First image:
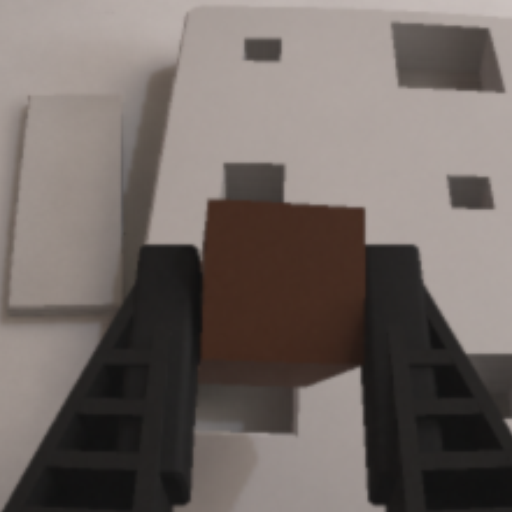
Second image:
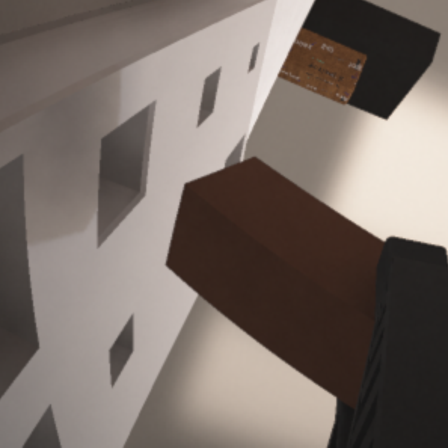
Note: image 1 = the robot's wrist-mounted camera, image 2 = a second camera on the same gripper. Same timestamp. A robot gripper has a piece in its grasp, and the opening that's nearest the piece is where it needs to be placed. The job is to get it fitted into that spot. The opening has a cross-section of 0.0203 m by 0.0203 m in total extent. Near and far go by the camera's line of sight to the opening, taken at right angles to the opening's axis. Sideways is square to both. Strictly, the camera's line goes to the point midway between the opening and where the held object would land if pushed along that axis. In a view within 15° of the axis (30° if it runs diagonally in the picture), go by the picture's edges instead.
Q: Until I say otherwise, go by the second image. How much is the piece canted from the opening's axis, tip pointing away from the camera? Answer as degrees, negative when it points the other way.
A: 17
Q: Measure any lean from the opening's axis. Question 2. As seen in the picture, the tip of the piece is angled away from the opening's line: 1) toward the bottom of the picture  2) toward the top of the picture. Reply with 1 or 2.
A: 2
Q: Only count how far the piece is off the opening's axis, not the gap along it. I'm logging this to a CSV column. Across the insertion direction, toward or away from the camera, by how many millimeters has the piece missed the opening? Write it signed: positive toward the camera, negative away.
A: -2
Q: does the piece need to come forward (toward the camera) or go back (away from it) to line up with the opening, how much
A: forward, 2 mm
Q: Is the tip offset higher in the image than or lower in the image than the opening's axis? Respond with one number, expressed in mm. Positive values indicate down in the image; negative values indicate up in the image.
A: 2
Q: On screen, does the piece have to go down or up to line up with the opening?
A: Up
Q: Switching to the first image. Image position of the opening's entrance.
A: [240, 381]
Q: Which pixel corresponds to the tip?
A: [252, 330]
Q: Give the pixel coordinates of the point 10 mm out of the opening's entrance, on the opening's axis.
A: [237, 355]
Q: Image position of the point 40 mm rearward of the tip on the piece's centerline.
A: [280, 289]
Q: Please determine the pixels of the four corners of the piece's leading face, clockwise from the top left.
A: [199, 273], [307, 278], [305, 387], [194, 383]
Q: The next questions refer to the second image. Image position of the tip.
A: [210, 210]
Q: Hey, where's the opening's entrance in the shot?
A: [126, 171]
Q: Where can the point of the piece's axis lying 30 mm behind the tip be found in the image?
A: [344, 307]
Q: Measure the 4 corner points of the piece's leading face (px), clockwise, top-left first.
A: [184, 183], [255, 156], [230, 230], [165, 265]
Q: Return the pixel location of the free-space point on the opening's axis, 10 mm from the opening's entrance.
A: [174, 188]
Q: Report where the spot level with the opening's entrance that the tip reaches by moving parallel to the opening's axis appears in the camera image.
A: [127, 181]
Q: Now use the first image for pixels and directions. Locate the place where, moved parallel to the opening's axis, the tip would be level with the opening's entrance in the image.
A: [254, 377]
